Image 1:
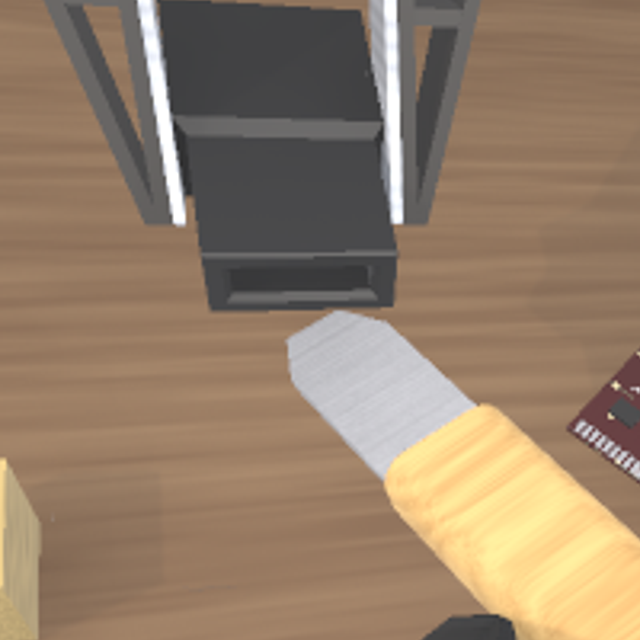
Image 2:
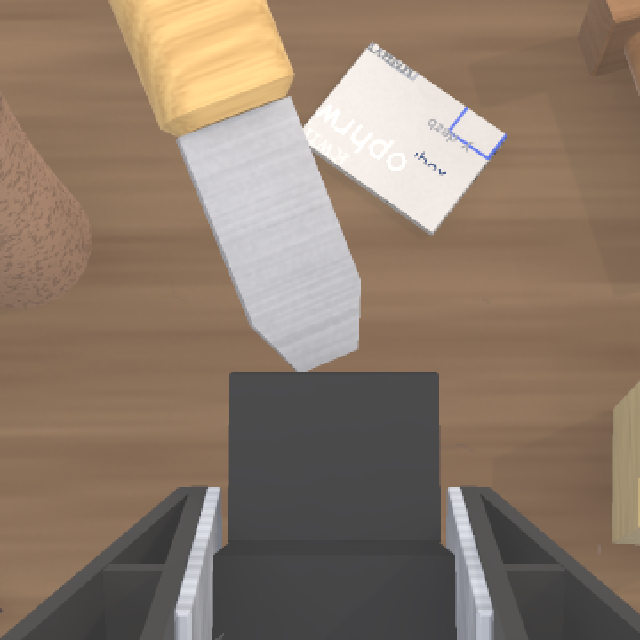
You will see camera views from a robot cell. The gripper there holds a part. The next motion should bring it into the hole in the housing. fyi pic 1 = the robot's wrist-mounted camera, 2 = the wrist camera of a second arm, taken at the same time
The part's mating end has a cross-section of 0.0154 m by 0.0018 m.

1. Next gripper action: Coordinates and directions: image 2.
Tilt the part's back end 21° right and 21° away from the camera, pivoting on its leading end. Twist it 14° clockwise, as seen from its back end. Shift the part 4.4 mm towards the camera. Then slide it straight in.
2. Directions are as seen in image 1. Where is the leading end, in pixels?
(313, 326)
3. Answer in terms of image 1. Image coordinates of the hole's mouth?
(303, 284)
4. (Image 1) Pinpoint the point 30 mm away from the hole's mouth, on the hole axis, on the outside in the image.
(334, 472)
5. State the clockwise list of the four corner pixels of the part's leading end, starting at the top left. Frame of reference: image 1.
(286, 339), (337, 309), (339, 314), (289, 344)
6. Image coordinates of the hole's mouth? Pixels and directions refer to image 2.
(334, 381)
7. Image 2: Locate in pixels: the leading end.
(328, 361)
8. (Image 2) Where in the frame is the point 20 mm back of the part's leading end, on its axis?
(271, 214)
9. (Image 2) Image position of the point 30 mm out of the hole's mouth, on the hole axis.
(334, 155)
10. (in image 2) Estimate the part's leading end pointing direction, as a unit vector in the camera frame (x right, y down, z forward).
[0.36, 0.92, 0.16]
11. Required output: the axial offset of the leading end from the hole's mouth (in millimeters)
3.8 mm
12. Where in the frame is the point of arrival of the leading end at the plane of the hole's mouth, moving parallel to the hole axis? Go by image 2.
(328, 389)
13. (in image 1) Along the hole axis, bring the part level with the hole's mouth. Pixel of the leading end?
(309, 305)
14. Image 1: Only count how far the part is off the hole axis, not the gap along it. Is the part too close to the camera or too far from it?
Too far
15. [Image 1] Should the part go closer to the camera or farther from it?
Closer
